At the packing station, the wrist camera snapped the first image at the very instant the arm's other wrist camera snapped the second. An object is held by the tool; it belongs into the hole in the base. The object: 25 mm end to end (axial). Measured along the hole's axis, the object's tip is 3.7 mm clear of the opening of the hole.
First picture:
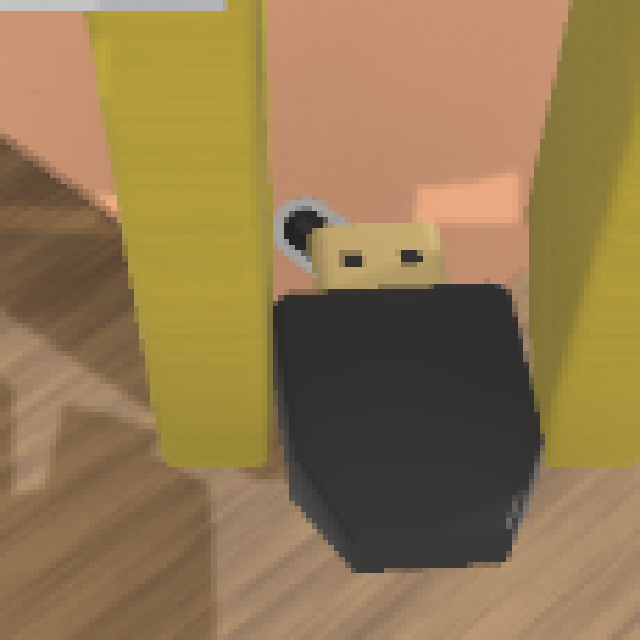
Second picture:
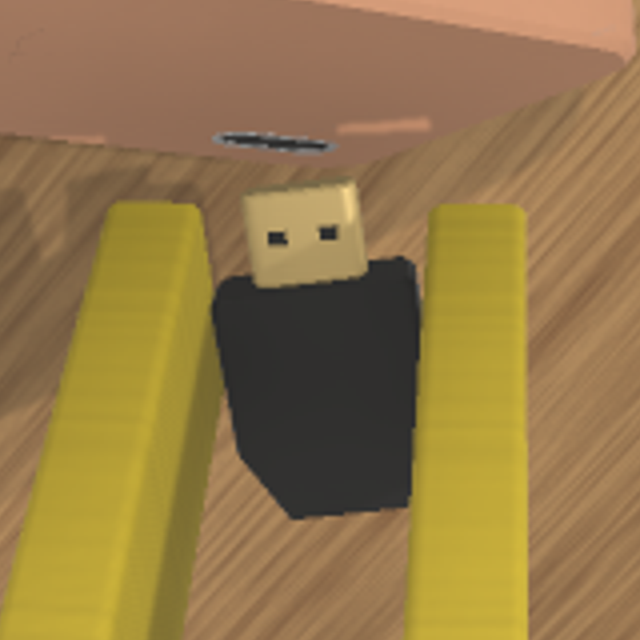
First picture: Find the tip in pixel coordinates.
[372, 234]

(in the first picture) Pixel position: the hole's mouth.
[339, 255]

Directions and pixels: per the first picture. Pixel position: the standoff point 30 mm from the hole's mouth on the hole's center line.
[374, 420]

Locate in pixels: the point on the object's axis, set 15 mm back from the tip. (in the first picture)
[406, 414]

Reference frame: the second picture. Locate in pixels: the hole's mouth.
[275, 142]

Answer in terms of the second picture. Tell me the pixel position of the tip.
[297, 185]

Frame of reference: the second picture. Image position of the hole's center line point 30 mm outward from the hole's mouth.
[286, 562]

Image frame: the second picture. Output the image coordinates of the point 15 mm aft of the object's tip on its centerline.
[329, 380]

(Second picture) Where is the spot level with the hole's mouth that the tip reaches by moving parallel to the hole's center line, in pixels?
[296, 133]

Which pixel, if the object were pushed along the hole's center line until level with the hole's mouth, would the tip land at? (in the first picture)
[368, 217]

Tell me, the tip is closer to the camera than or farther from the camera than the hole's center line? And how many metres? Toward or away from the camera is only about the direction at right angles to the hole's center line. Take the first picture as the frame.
0.002 m closer

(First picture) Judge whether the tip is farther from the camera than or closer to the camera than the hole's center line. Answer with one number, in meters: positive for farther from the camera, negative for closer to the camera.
-0.002

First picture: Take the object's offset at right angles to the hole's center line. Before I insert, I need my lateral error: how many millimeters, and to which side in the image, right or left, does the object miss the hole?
2 mm, right

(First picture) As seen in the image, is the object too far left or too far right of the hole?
Too far right

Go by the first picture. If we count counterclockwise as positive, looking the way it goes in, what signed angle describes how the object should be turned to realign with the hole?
-37°

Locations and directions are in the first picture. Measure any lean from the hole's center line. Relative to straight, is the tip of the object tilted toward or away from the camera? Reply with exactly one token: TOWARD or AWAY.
TOWARD

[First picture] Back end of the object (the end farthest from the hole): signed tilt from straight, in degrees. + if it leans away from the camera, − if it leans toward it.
29°

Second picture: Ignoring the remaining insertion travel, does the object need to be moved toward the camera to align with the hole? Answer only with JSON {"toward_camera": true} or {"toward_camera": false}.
{"toward_camera": false}
